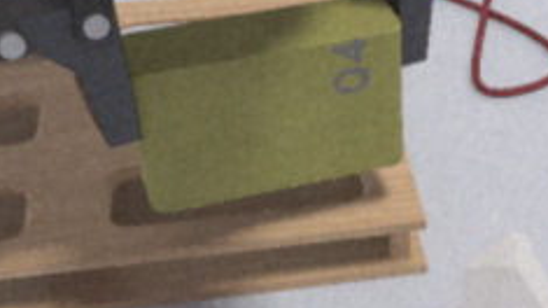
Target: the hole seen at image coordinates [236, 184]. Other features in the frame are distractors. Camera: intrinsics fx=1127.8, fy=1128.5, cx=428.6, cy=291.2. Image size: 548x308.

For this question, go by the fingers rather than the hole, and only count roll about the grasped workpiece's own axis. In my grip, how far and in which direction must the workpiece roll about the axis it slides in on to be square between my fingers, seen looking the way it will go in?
9.1° counterclockwise
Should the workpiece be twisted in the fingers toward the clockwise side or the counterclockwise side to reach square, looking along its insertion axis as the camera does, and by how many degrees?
the counterclockwise side, 9.1 degrees
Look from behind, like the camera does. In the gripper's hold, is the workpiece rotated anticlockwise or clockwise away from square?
It's rotated clockwise by 9.1 degrees.
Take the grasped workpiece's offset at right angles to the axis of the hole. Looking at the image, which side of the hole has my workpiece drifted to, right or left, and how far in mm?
Right, 9.0 mm
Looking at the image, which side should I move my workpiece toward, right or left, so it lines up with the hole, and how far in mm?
Left, 9.0 mm
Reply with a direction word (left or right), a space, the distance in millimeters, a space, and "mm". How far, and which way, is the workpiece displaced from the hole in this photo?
right 9.0 mm
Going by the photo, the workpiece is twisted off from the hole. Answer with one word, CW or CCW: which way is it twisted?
CCW
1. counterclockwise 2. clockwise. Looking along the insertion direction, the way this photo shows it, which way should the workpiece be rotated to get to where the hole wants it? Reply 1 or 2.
2
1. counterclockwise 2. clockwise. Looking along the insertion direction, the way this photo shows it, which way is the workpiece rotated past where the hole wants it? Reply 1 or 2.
1
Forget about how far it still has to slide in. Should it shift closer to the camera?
No
